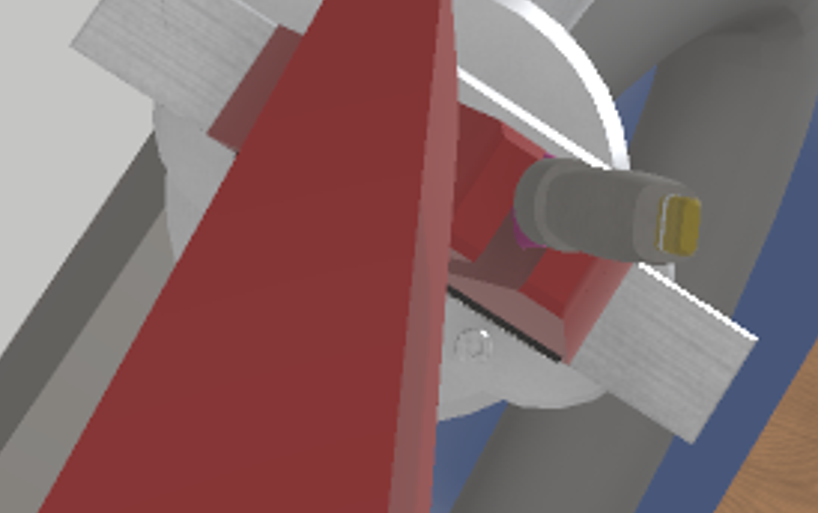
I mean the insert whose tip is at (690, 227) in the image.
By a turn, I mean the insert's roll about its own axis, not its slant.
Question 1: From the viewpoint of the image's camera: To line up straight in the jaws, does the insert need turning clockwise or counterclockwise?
Clockwise
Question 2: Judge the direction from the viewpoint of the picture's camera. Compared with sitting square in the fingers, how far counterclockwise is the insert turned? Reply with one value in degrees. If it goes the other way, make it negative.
27
